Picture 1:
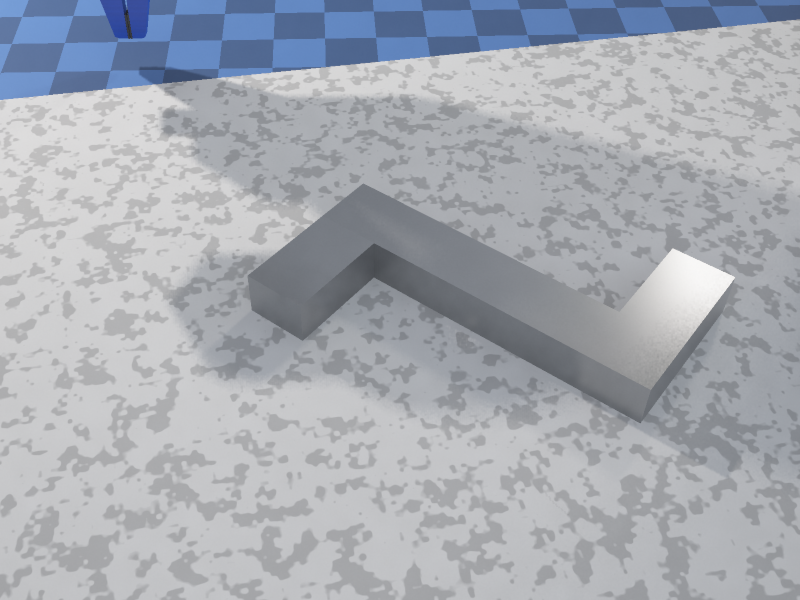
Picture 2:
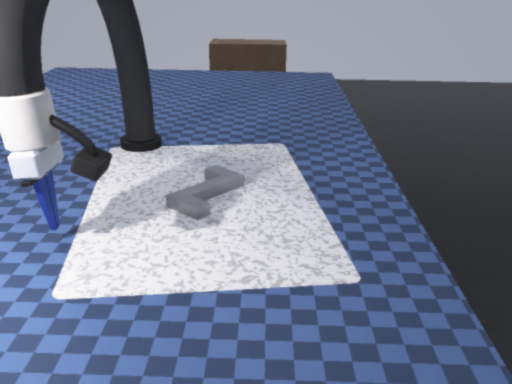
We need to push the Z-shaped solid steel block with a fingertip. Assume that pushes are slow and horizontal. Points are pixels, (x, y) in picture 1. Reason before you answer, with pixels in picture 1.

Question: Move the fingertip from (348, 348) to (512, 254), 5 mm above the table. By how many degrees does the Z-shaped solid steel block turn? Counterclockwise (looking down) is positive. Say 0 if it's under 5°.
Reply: Center of mass: (490, 293)
Looking along the push, its line passes 16 mm left of the center of mass.
Pushing on the left turns it clockwise.
Answer: -25
